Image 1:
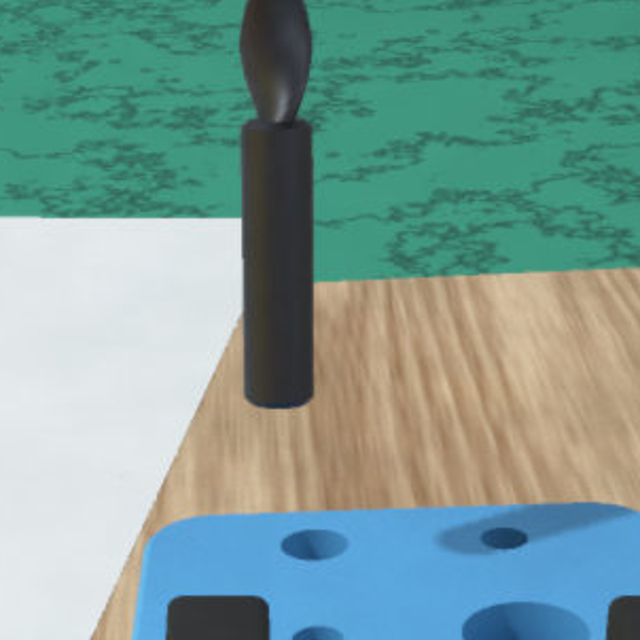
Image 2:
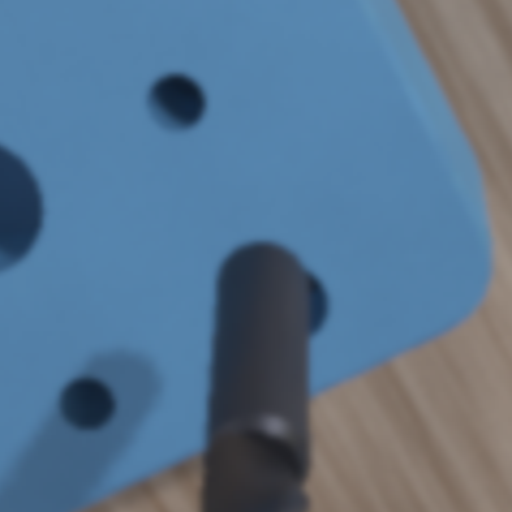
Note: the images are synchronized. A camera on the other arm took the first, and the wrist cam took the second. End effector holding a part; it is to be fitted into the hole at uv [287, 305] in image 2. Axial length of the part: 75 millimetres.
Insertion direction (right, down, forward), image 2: [0.04, -0.26, 0.96]
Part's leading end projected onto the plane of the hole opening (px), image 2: [277, 214]
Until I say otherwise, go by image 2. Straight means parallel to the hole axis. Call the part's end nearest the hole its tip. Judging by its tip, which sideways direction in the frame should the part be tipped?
Right
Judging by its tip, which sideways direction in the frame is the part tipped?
Left
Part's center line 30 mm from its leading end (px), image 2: [257, 443]
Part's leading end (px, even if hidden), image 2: [261, 278]
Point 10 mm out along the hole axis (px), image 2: [282, 333]
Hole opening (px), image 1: [314, 544]
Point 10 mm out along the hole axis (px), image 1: [312, 474]
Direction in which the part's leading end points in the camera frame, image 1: [0.02, 0.97, 0.23]
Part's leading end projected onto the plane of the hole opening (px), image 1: [286, 579]
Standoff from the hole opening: 23.9 mm
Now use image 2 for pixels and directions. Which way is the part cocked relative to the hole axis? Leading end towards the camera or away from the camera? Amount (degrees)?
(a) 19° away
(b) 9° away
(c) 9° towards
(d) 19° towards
c
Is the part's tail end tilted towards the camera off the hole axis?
No
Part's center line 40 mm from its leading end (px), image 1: [276, 64]
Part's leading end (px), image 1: [279, 402]
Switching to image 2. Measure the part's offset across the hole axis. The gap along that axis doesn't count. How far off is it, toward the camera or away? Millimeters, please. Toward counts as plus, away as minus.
+9.4 mm
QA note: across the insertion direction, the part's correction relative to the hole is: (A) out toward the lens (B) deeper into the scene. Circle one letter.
B
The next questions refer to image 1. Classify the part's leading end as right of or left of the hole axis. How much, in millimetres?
Left, 3.7 mm
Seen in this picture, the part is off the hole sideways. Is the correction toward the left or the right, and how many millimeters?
Toward the right, 3.7 mm
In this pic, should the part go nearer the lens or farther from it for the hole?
Farther
